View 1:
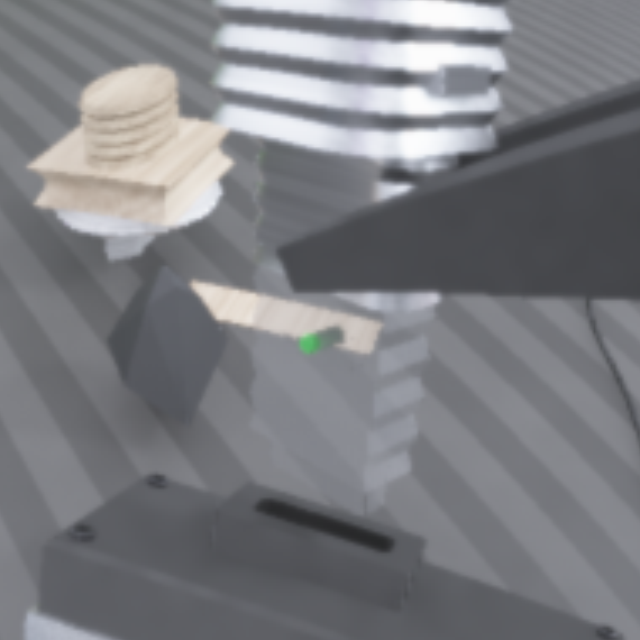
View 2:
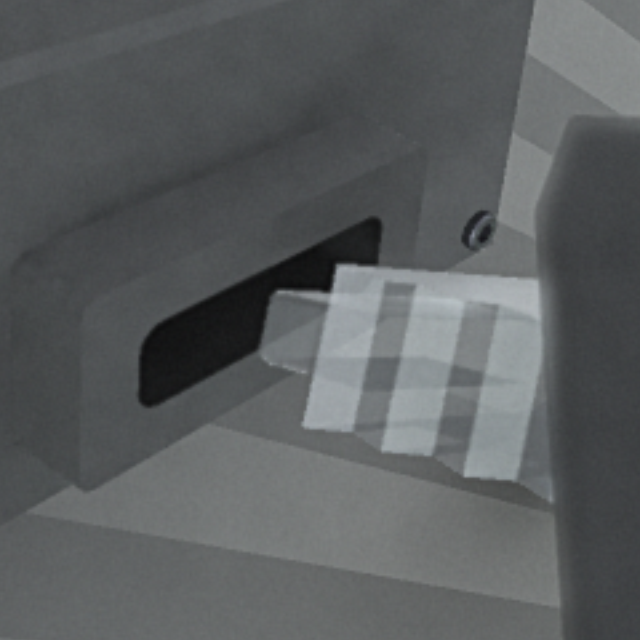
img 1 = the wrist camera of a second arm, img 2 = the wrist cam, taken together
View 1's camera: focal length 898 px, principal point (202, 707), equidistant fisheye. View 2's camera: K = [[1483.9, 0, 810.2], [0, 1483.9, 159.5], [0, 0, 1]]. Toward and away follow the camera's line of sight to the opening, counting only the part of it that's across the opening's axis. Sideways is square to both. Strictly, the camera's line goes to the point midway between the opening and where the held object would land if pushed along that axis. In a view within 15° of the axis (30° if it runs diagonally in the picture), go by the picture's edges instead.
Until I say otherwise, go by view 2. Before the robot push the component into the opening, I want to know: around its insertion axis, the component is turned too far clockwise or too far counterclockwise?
Too far clockwise
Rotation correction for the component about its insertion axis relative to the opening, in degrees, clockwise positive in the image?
-27.2
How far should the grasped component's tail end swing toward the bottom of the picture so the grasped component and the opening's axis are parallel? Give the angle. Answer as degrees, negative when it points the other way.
13.2
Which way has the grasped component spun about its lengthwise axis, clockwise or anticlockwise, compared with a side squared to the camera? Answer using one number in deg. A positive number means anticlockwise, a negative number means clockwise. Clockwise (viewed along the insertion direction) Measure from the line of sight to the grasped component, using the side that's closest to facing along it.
8.7
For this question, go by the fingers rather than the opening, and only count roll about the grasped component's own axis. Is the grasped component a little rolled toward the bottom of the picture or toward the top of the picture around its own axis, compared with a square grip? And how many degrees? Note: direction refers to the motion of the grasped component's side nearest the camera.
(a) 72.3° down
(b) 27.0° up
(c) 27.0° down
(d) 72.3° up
b
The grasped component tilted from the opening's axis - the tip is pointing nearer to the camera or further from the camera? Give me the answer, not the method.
further
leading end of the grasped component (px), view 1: (324, 483)
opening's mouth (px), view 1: (324, 524)
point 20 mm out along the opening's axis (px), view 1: (348, 429)
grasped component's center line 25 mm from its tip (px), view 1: (335, 366)
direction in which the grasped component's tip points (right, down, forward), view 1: [0.00, 0.67, 0.74]
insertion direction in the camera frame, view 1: [-0.16, 0.80, 0.57]
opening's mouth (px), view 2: (269, 306)
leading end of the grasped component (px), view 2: (357, 325)
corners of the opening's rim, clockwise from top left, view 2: (140, 331), (385, 209), (375, 285), (137, 417)
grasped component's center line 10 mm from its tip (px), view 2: (449, 350)
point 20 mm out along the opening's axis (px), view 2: (437, 410)
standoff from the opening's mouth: 8.9 mm
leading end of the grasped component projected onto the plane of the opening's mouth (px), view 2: (285, 281)
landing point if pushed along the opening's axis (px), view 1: (314, 524)
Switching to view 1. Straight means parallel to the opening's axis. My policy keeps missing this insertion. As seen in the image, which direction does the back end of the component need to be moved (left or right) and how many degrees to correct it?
Right, 6.5 degrees
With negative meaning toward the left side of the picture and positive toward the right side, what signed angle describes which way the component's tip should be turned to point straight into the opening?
-6.5°
